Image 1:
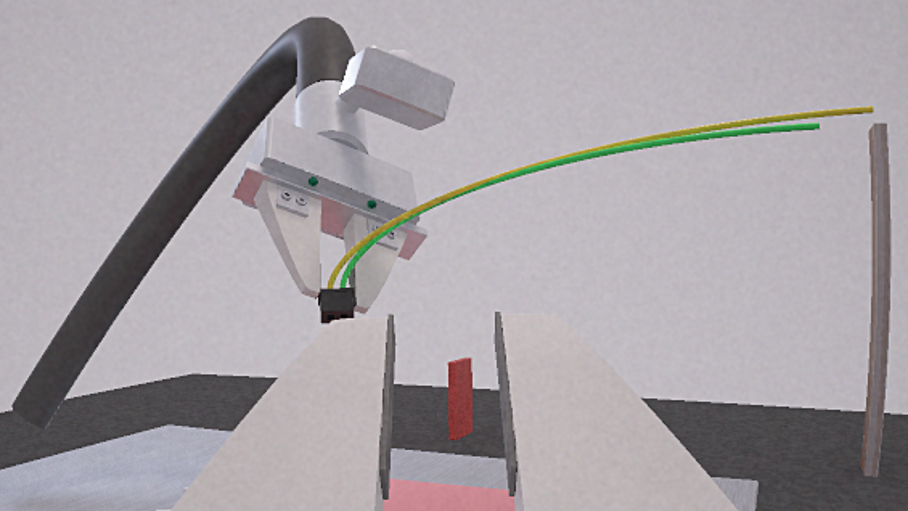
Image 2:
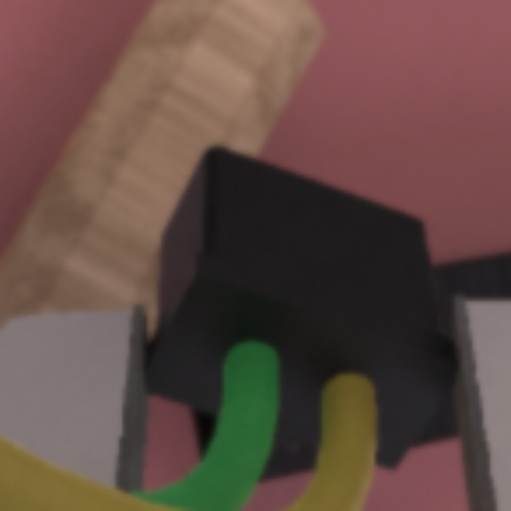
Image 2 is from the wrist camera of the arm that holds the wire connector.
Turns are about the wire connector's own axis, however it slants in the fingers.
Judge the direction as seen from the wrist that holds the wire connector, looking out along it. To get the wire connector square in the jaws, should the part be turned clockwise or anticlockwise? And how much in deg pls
anticlockwise, 26 degrees
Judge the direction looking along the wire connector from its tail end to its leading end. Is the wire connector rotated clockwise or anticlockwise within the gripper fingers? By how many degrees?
clockwise, 26 degrees
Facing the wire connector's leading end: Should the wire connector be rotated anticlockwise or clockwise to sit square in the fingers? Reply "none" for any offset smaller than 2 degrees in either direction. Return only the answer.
clockwise
